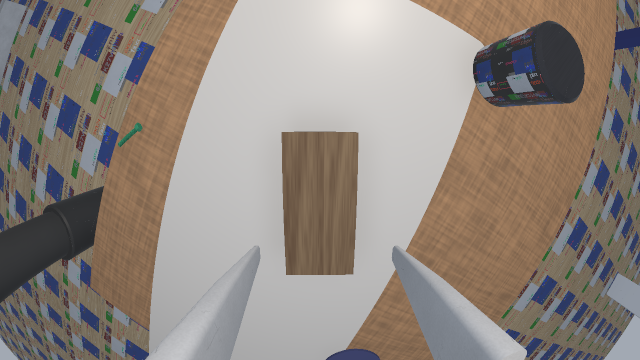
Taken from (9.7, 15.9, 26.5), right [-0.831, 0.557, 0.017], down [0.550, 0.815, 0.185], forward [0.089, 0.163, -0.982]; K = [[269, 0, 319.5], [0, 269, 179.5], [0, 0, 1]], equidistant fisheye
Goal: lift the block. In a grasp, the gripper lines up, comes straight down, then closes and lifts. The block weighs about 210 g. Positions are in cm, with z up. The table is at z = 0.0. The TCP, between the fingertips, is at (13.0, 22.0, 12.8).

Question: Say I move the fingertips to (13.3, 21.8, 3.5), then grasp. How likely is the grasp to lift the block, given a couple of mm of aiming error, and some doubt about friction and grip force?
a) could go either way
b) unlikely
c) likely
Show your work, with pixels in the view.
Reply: Open fingertips: (276, 206) and (360, 207)
Their height above the table: 3.5 cm
Way in: clear.
The fingers overlap it by 0.6 cm from their tips.
Width at the pads: 6.3 cm
Once gripped, the pads press on it head-on.
Weight: about 210 g
Center of mass: (319, 202), 0.0 cm horizontally from the middle of where it's gripped
The pads can hold that.
Answer: c
